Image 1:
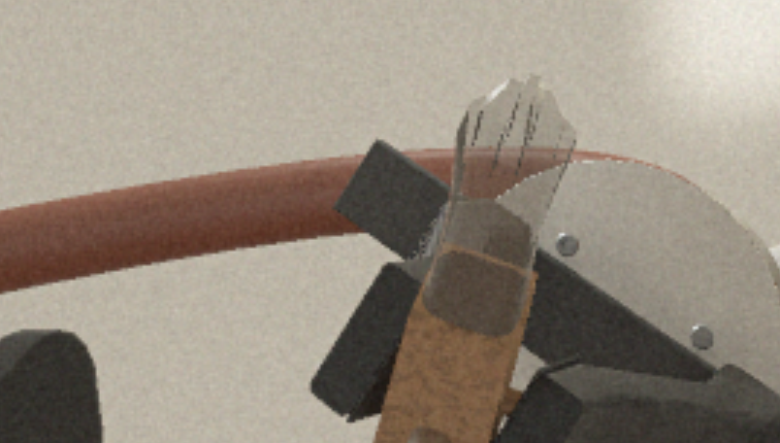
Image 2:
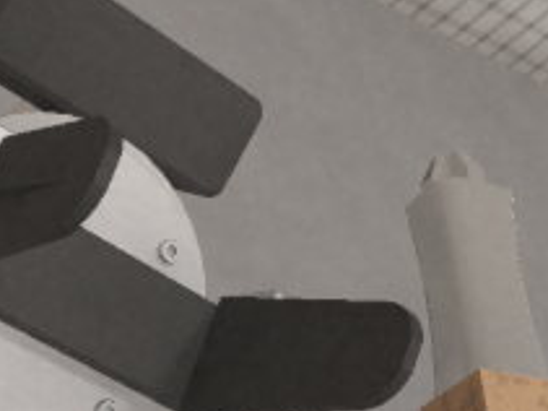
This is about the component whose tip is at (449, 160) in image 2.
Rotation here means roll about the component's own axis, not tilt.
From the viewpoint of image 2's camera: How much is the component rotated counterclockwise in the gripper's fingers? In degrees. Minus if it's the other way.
-19
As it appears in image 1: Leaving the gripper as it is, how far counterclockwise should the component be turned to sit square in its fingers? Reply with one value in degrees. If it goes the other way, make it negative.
-19
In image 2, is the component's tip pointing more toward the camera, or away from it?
away
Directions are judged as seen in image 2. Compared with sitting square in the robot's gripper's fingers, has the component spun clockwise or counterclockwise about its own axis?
clockwise
